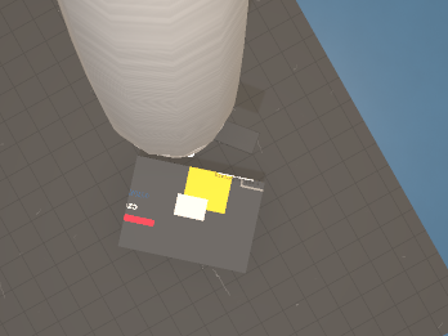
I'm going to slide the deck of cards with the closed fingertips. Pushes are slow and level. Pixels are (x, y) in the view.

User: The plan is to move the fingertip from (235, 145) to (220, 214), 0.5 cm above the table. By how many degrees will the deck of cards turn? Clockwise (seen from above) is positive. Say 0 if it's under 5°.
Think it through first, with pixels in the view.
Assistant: In the view, it goes mostly down.
The center of mass is at (191, 213).
The push's line passes right of the center of mass.
Pushing down, right of the center of mass, turns it clockwise.
Answer: 27
